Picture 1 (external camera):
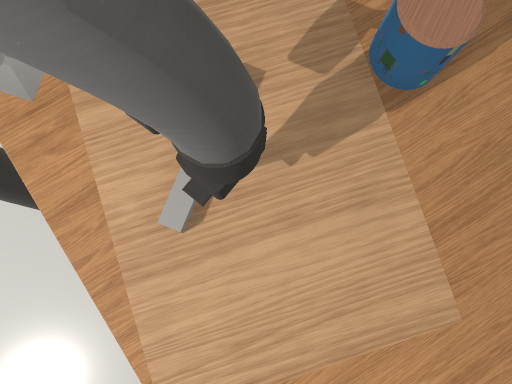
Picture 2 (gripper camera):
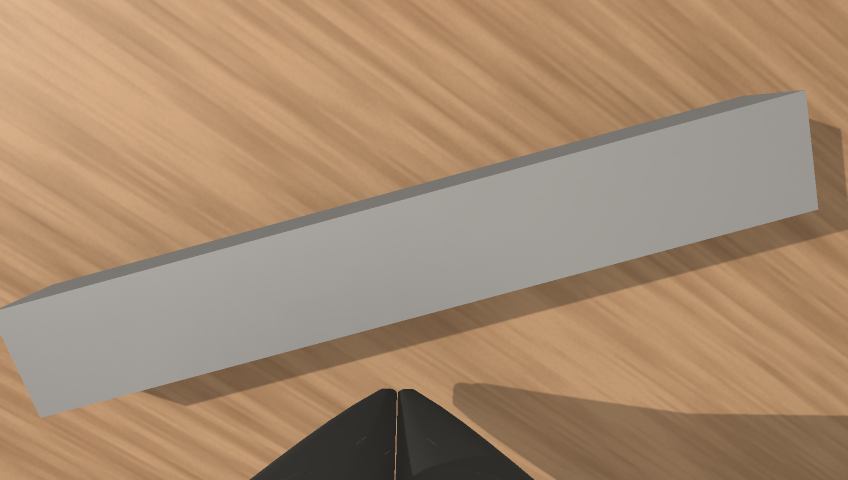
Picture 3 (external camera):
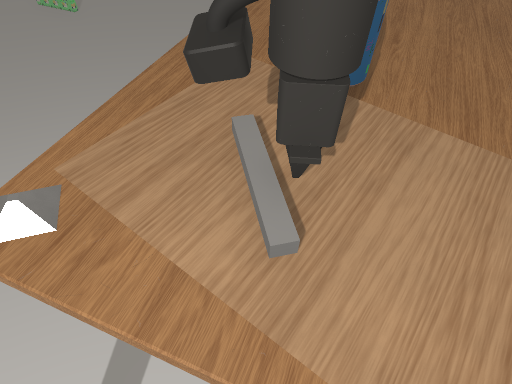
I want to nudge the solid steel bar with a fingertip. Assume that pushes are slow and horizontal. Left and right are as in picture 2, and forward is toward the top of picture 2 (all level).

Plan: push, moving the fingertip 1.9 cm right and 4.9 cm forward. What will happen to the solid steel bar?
It slides, and turns counterclockwise by about 10° (seen from above).

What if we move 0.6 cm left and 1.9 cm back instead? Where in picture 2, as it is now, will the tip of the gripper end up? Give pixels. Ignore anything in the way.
(371, 478)

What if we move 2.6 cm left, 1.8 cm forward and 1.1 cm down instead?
(284, 308)

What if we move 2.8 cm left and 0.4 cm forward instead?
(266, 386)
